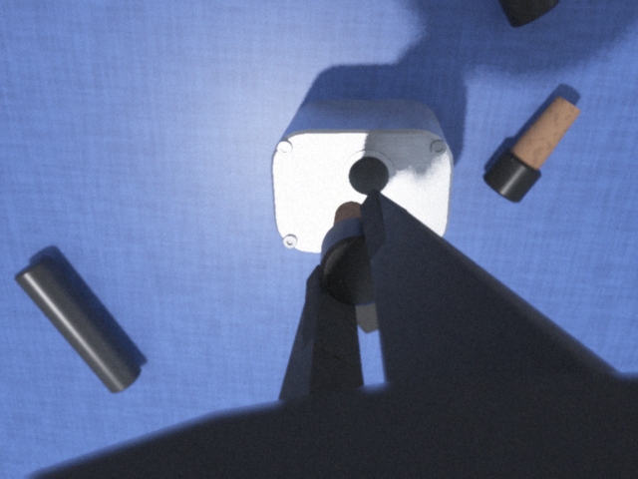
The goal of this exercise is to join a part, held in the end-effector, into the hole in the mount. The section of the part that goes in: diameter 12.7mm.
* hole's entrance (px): (368, 176)
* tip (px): (351, 217)
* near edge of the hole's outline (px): (370, 156)
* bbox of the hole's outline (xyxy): [348, 156, 389, 195]
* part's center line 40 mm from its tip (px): (358, 273)
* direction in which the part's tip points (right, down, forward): [0.00, -0.36, 0.93]
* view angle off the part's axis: 18.8°
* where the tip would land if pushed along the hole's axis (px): (353, 193)

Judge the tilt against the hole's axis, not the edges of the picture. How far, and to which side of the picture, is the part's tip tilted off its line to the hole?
4.7° to the left

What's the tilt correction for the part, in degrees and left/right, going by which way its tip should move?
4.7° right

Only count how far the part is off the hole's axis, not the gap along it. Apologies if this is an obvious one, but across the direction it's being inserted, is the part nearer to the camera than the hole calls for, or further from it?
further

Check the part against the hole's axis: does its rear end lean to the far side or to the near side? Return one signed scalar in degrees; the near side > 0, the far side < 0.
4.2
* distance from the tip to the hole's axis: 8 mm
